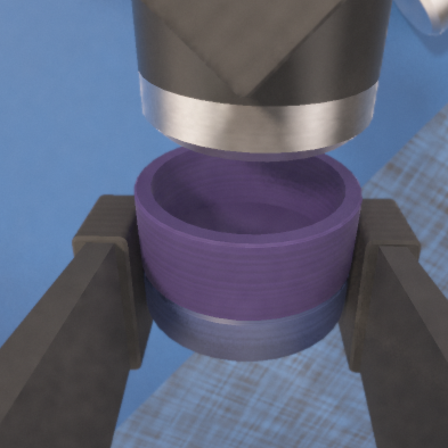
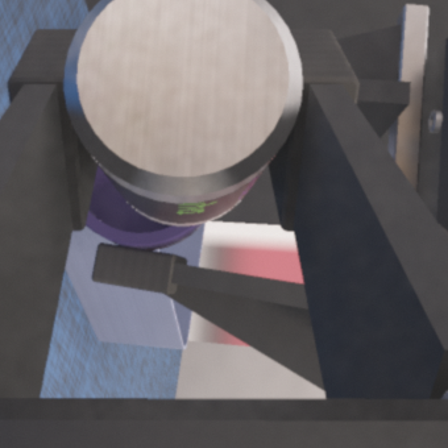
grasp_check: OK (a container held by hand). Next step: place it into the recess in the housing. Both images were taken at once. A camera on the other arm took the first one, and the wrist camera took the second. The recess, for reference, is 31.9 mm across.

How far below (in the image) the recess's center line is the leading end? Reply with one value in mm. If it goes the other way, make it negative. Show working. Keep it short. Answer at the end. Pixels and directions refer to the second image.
Leading end at (183, 149), recess at (141, 159)
Gap along the axis ≈ 14.2 mm
Pushed straight in, it lands at (183, 162)
Its miss has a component of 2.7 px down in the image
Scale that way ≈ 4.46 px/mm
Offset = 2.7 / 4.46 = 0.6 mm
=> 0.6

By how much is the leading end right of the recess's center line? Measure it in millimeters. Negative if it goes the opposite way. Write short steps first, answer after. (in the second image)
Leading end at (183, 149), recess at (141, 159)
Gap along the axis ≈ 14.2 mm
Pushed straight in, it lands at (183, 162)
Its miss has a component of 41.4 px right
Scale that way ≈ 4.52 px/mm
Offset = 41.4 / 4.52 = 9.2 mm
=> 9.2

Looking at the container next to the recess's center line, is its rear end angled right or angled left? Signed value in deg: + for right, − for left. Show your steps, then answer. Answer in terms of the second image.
Leading end at (183, 149)
30 mm back along its center line: (183, 110)
If it were straight, that would be at (183, 110)
The difference has a component of 0.0 px right
At about 6.57 px/mm, that's 0.0 / 6.57 = 0.0 mm
Its rear end leans asin(0.0 / 30) = 0° that way
=> 0

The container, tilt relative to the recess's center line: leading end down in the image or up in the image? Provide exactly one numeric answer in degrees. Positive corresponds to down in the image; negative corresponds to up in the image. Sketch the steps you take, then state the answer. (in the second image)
Leading end at (183, 149)
30 mm back along its center line: (183, 110)
If it were straight, that would be at (183, 110)
The difference has a component of 0.0 px down in the image
At about 6.34 px/mm, that's 0.0 / 6.34 = 0.0 mm
Its rear end leans asin(0.0 / 30) = 0° that way
=> 0
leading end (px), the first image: (256, 119)
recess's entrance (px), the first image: (248, 181)
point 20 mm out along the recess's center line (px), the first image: (252, 55)
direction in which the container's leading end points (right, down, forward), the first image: [-0.03, 0.80, 0.60]
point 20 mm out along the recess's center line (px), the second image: (134, 140)
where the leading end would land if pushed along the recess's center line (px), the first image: (253, 210)
